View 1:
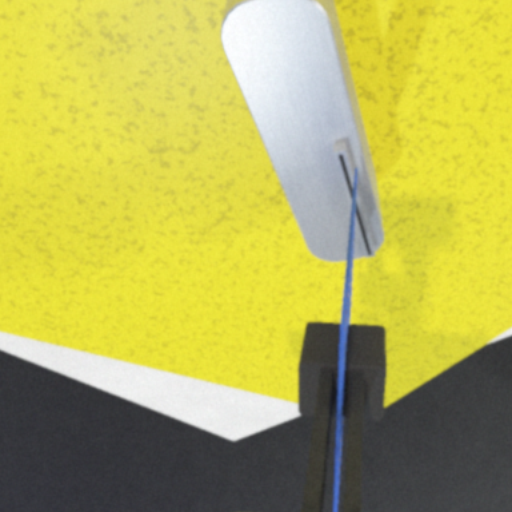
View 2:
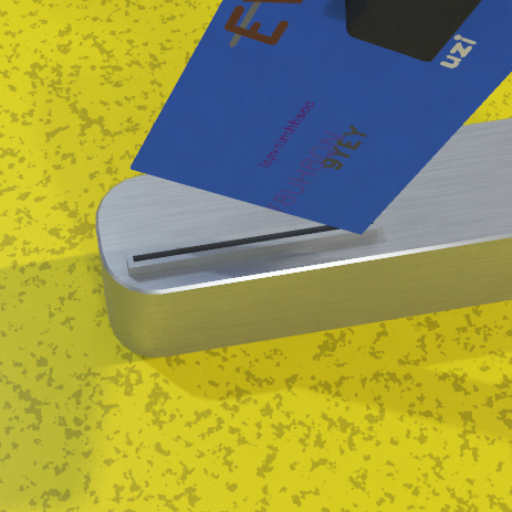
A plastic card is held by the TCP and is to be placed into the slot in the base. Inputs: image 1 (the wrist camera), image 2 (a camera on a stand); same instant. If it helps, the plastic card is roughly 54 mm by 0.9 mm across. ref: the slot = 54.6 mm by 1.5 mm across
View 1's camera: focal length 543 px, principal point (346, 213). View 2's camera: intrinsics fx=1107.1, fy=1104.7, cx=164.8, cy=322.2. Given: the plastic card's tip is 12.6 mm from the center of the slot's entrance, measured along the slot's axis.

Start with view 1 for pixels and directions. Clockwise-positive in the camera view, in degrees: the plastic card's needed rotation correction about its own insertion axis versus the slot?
-14°

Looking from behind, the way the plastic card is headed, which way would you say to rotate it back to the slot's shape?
Counterclockwise.

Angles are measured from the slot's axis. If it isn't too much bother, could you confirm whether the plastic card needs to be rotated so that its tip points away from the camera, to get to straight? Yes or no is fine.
No

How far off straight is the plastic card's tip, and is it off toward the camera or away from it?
21°, away from the camera

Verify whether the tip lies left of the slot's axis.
yes

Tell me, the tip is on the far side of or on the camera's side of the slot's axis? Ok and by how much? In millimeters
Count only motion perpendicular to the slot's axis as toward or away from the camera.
far side, 1.6 mm

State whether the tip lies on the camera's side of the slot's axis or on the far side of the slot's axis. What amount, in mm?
far side, 1.6 mm

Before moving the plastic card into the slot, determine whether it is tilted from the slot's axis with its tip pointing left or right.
right

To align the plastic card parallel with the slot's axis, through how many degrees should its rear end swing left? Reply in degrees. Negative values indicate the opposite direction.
-4
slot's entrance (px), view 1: (356, 209)
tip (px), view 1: (353, 238)
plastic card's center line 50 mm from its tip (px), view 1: (346, 325)
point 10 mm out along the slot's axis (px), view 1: (358, 229)
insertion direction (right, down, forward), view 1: [-0.06, -0.72, 0.69]
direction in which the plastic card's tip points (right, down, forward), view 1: [0.05, -0.43, 0.90]
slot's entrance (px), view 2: (253, 239)
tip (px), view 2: (249, 201)
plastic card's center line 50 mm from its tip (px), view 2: (365, 44)
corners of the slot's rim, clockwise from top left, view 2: (136, 255), (368, 218), (370, 224), (137, 261)
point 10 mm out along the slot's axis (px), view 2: (256, 217)
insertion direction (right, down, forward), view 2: [0.01, 0.42, 0.91]
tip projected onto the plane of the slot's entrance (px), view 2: (245, 231)
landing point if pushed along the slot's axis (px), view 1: (350, 213)
